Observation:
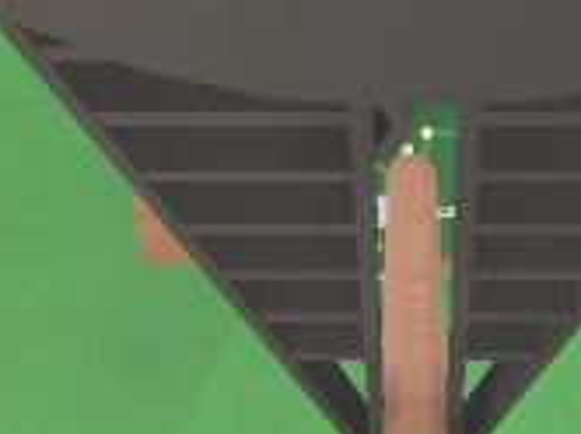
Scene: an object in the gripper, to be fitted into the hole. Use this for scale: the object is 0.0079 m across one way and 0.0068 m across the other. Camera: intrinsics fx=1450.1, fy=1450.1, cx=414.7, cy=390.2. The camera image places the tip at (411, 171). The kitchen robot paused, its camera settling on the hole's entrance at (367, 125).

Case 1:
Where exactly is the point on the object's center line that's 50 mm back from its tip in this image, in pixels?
(414, 343)

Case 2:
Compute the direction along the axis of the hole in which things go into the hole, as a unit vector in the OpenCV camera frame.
[0.02, -0.61, 0.80]

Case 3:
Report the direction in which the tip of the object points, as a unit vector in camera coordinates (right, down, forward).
[-0.01, -0.57, 0.82]

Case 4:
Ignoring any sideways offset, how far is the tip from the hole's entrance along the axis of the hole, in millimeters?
9.9 mm

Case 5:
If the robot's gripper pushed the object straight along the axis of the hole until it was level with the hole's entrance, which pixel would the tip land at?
(412, 142)

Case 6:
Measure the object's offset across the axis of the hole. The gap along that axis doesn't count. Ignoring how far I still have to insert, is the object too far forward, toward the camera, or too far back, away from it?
It's too far back.

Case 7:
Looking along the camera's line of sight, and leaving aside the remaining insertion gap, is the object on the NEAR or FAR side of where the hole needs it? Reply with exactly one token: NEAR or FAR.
FAR

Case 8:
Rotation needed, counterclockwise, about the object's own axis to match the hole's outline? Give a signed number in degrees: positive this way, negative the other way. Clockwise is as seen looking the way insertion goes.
-2

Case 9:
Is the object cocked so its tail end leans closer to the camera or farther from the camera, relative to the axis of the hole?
closer

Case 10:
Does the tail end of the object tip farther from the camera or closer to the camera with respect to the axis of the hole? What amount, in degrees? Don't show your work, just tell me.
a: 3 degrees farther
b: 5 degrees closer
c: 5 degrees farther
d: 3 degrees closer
d

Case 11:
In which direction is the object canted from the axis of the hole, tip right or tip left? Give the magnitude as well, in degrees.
left, 1 degree

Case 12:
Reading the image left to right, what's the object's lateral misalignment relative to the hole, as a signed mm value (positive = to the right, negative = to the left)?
+7.6 mm

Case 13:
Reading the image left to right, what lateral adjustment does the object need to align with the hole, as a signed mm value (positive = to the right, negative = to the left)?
-7.6 mm
